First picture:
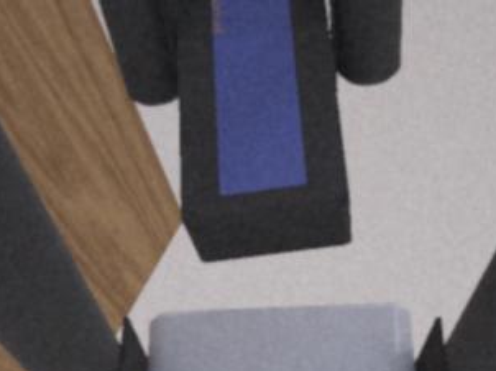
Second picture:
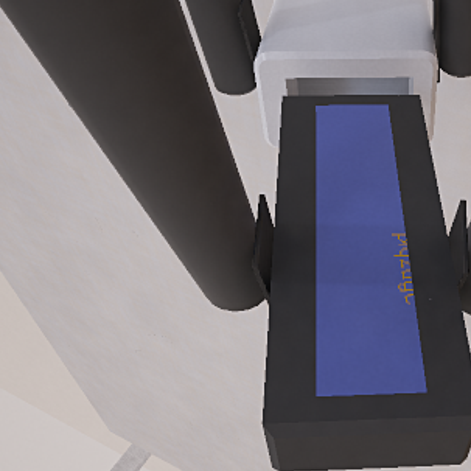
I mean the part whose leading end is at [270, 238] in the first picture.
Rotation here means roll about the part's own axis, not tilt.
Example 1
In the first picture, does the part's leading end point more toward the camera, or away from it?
Toward
